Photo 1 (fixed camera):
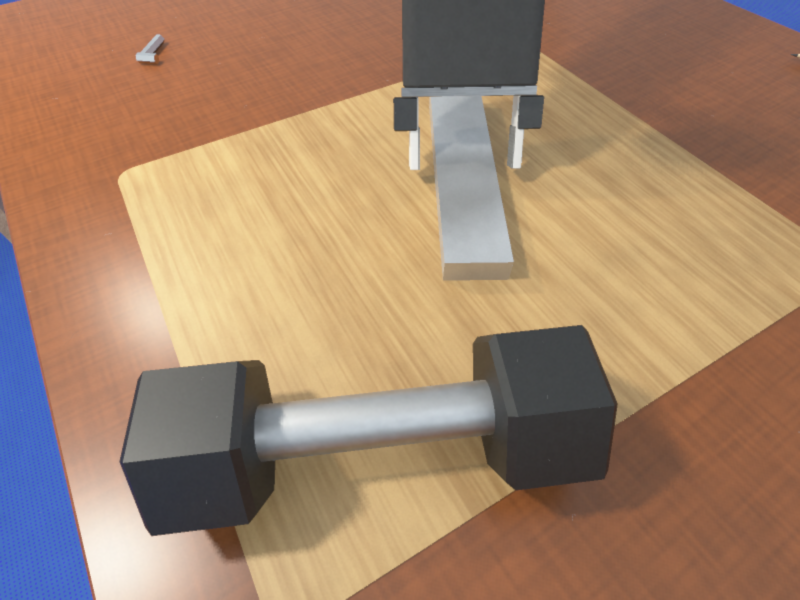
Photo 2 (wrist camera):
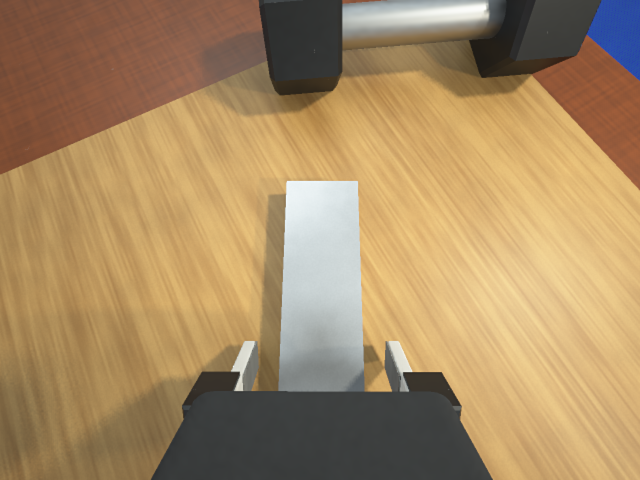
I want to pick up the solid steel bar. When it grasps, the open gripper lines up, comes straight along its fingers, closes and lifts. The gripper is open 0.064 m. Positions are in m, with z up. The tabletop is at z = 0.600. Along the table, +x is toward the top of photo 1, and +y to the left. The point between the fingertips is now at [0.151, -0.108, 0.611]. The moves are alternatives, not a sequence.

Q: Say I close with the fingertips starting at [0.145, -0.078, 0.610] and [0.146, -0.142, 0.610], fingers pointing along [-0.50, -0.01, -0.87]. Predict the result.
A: It's held firmly, and lifts cleanly.

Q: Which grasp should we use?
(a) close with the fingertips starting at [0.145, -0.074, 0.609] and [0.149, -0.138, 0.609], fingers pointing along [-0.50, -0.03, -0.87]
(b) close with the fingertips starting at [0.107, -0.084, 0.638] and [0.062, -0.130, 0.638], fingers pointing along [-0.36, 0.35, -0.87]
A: (a)

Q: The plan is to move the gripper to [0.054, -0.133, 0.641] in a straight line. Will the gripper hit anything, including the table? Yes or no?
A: No
